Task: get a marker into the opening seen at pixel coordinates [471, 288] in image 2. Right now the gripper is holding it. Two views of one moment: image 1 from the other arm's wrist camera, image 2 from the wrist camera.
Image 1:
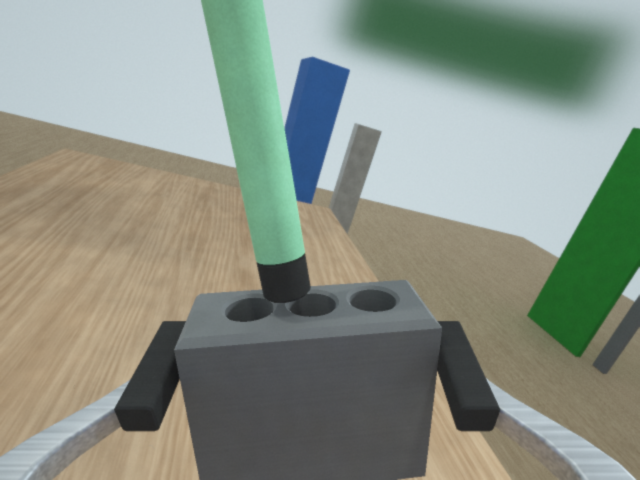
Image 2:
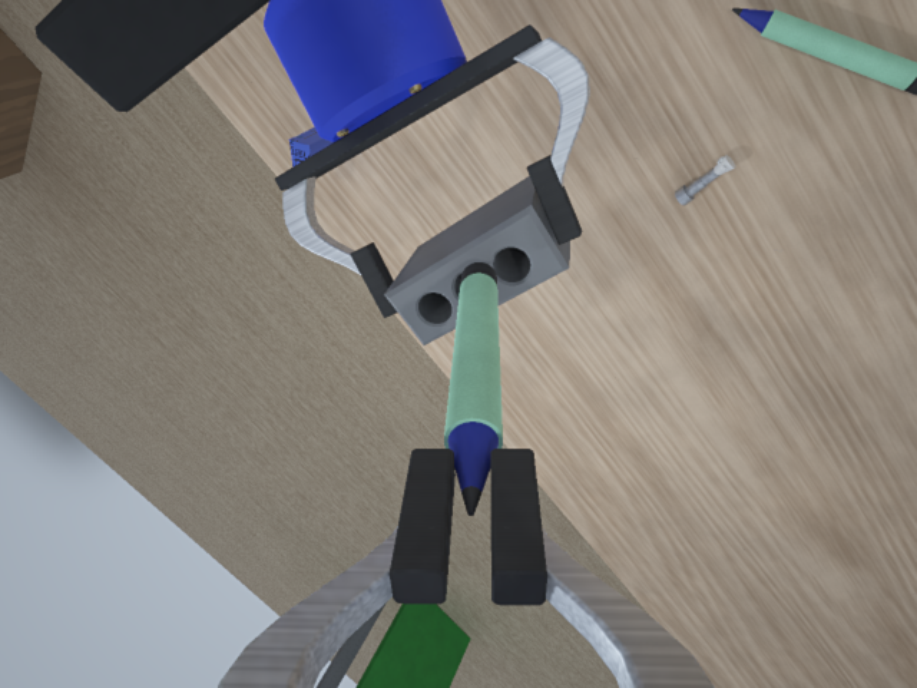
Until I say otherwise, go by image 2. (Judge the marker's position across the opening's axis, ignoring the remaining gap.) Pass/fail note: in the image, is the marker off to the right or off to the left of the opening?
Off to the right
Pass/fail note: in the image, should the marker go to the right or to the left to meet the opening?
To the left
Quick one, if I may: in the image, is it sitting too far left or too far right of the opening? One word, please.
right
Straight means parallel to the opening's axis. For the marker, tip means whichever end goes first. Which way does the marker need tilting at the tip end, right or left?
Right
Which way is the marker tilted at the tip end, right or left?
Left
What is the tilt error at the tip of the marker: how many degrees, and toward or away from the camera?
3° away from the camera
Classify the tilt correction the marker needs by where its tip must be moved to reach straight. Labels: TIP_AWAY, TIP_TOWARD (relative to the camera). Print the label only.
TIP_TOWARD
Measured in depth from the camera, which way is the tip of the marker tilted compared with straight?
Away from the camera
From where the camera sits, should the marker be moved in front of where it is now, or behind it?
behind
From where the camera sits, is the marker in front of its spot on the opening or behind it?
in front
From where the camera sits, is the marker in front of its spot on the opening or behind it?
in front
